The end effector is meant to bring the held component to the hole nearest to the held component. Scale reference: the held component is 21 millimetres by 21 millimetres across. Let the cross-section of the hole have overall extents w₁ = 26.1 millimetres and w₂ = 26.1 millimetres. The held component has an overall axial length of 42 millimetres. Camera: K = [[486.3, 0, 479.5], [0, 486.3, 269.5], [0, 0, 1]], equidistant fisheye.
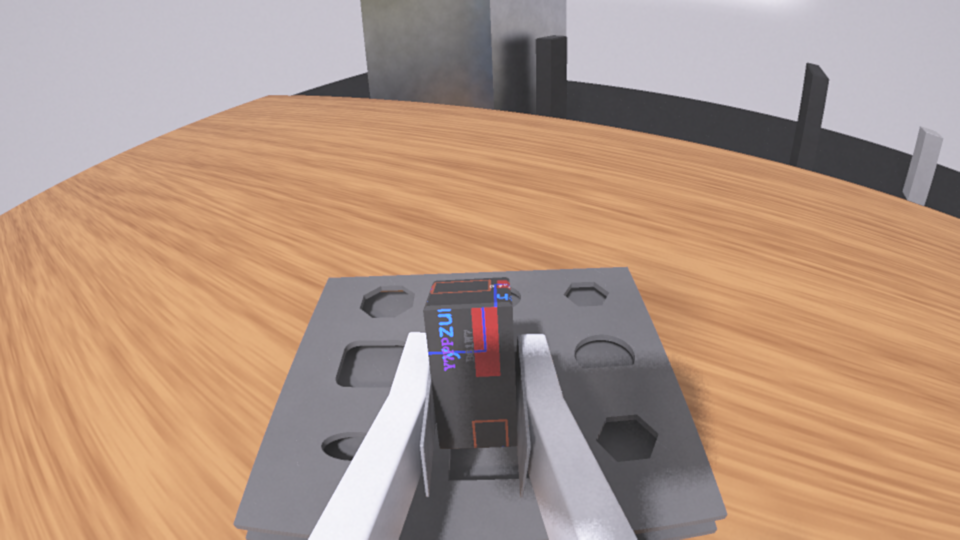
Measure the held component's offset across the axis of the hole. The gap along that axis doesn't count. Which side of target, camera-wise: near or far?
Near.
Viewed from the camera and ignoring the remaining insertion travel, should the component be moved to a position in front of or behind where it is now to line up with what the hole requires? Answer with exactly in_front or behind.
behind
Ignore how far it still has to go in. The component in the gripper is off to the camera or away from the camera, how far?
To the camera, 6.1 mm.
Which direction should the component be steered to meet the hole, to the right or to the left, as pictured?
It should be steered to the right.
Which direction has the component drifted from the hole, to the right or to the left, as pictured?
It has drifted to the left.
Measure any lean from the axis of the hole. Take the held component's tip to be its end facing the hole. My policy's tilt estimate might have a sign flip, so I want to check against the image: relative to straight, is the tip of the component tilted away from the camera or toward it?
The tip is tilted toward the camera.
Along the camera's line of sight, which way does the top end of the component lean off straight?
Away from the camera
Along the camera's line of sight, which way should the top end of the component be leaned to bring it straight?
Toward the camera
